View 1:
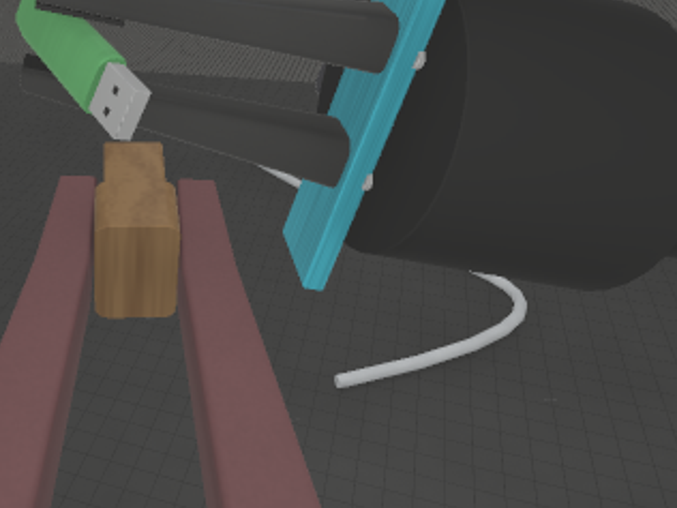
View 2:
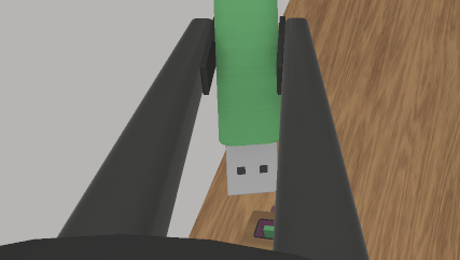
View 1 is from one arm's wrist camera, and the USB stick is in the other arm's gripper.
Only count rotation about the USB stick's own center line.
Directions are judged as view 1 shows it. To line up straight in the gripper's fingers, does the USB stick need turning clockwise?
no
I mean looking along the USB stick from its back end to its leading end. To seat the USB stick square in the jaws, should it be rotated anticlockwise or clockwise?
clockwise
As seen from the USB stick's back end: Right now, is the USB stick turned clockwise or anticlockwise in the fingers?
anticlockwise
